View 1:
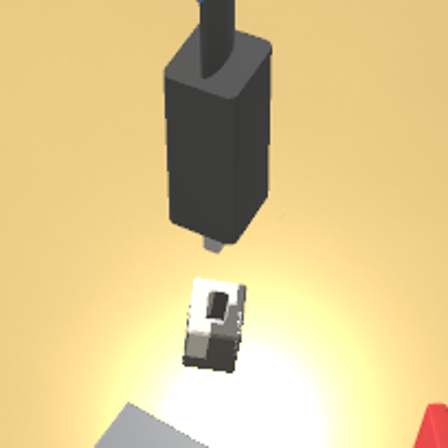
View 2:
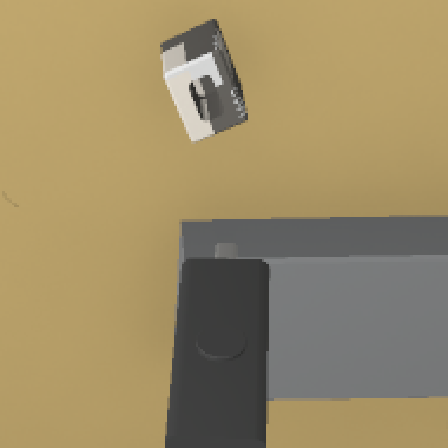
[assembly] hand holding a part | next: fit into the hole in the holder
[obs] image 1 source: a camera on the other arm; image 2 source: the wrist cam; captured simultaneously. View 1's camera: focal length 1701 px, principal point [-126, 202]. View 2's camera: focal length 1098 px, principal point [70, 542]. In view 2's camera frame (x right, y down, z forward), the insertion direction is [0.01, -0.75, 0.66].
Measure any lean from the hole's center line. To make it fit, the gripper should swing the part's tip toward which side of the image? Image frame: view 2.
Left

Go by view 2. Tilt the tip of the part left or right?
Left

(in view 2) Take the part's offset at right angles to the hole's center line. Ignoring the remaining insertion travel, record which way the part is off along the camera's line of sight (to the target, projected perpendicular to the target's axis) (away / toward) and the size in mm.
Away, 7.8 mm

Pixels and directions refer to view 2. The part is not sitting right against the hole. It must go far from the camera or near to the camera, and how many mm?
Near to the camera, by 7.8 mm.

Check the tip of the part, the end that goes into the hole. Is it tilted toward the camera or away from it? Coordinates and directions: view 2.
Toward the camera

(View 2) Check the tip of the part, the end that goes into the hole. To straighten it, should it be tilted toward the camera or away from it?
Away from it

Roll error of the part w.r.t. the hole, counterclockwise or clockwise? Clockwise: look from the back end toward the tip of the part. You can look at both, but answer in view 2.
clockwise

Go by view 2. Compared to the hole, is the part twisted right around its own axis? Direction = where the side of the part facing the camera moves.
yes
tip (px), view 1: [219, 239]
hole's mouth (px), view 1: [217, 307]
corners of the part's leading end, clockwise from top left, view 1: [219, 222], [236, 229], [218, 255], [201, 248]
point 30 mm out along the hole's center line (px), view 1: [244, 179]
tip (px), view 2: [225, 259]
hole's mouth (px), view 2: [206, 98]
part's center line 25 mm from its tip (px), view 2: [217, 405]
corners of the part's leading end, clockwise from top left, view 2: [215, 241], [237, 242], [234, 277], [214, 277]
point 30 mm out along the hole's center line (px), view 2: [225, 227]
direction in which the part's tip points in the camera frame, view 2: [0.12, -0.79, 0.60]
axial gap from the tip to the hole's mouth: 25.2 mm
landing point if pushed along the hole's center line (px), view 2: [210, 152]
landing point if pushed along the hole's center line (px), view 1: [198, 344]

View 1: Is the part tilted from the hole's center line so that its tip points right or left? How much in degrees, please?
right, 7 degrees

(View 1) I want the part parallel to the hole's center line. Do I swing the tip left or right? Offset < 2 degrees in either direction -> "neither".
left
